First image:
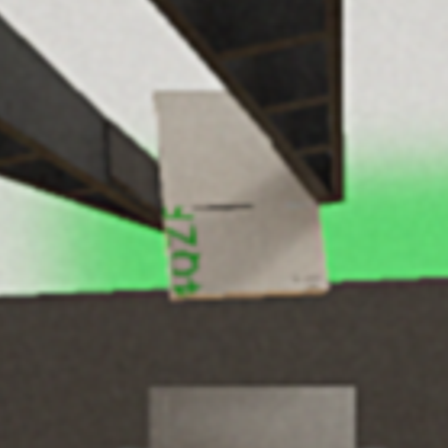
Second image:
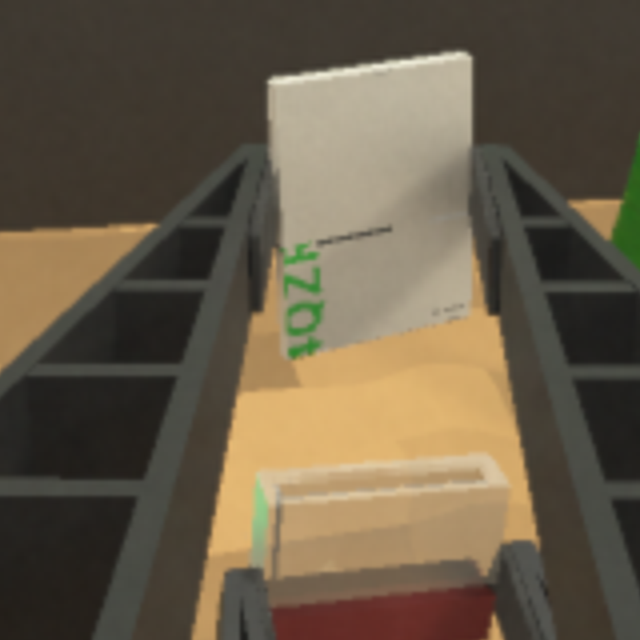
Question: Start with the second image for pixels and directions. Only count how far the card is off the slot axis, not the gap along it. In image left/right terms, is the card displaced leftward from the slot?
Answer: Yes

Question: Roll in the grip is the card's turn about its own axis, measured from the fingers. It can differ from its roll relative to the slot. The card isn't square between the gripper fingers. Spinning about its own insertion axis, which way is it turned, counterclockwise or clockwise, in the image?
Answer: counterclockwise

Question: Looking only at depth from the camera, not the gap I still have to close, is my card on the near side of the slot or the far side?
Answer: It's on the far side.

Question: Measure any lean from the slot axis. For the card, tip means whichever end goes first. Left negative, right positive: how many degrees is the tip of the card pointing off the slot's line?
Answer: 6°

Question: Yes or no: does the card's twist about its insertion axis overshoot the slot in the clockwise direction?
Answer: No

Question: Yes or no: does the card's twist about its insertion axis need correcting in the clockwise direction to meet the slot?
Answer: Yes
